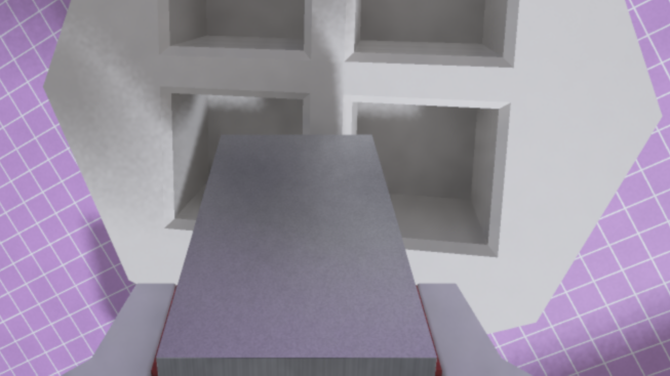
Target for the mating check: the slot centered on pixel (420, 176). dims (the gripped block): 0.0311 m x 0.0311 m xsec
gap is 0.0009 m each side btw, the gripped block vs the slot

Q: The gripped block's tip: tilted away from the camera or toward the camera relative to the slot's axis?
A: Toward
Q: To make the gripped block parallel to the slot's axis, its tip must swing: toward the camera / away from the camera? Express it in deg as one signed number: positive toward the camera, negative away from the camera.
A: -9
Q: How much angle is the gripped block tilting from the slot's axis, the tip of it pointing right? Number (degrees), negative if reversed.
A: -10
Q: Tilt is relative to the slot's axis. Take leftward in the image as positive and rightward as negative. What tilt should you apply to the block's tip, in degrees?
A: -10°
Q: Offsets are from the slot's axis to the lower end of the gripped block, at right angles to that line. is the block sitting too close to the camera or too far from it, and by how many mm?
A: too far from the camera, 4.9 mm
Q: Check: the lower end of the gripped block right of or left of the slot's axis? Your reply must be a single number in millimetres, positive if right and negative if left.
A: -26.6
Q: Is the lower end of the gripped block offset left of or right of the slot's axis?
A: Left
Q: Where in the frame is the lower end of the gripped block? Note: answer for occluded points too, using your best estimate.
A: (296, 199)
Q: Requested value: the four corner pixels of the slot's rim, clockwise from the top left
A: (351, 103), (500, 110), (489, 248), (347, 236)
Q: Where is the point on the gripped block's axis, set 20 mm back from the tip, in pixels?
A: (296, 259)
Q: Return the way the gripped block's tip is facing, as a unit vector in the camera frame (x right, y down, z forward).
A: [0.00, -0.35, 0.94]
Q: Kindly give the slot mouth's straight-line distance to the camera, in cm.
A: 13.3 cm
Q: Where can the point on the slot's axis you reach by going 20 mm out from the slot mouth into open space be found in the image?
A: (426, 210)
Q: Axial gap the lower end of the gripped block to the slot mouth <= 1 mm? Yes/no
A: No
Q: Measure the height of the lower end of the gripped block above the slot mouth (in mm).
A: 13.3
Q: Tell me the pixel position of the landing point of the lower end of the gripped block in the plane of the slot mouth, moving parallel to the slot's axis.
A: (305, 178)
